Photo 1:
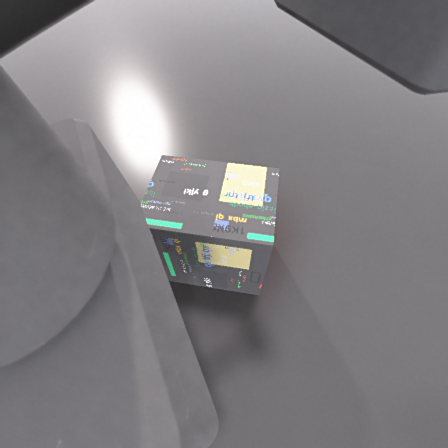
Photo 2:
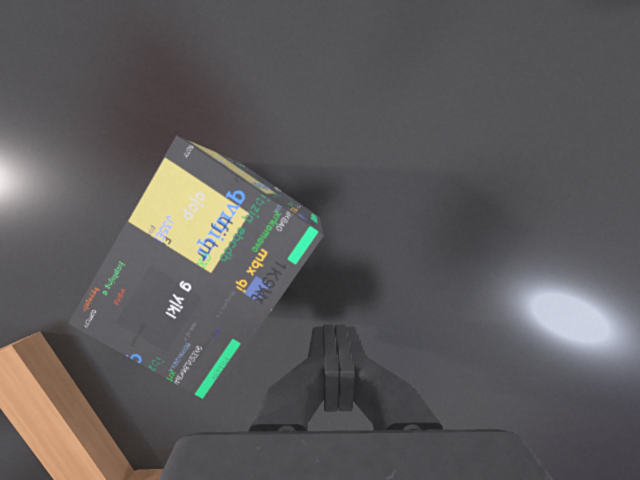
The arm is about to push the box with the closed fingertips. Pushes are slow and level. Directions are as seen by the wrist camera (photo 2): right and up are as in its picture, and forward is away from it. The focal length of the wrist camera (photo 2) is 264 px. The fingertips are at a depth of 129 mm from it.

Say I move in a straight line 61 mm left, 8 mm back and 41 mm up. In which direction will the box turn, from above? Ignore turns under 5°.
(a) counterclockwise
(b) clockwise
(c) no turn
b

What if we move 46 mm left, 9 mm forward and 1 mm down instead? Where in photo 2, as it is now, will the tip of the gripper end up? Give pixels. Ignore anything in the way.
[244, 336]

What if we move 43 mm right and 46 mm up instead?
[421, 247]

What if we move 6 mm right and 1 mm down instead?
[346, 342]

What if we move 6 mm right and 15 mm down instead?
[346, 372]

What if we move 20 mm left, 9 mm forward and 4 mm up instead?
[295, 326]

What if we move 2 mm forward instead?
[333, 340]
